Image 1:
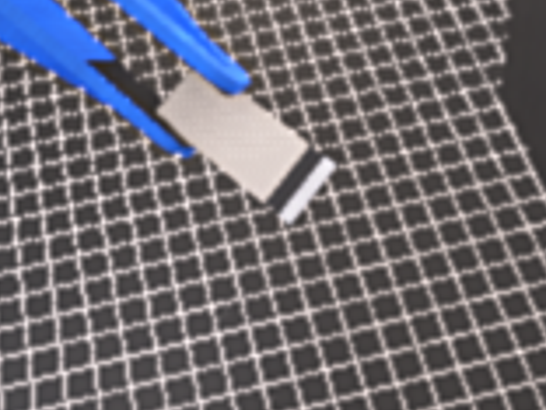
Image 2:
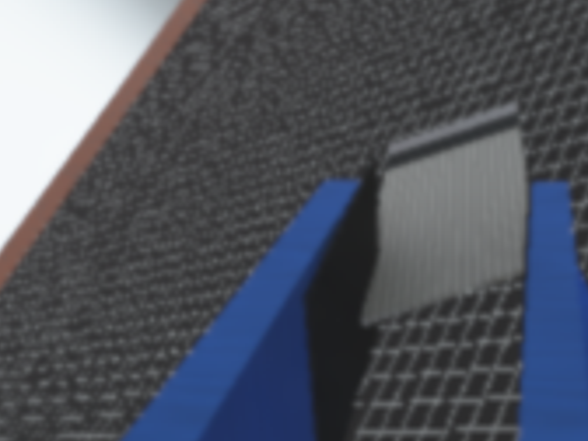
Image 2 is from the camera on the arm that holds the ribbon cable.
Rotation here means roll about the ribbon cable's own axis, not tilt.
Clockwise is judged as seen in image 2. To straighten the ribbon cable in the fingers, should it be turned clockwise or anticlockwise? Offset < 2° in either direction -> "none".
clockwise

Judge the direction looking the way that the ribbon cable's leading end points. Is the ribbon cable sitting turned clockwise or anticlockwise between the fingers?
anticlockwise

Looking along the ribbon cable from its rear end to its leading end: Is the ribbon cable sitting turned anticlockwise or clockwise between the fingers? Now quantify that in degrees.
19° anticlockwise
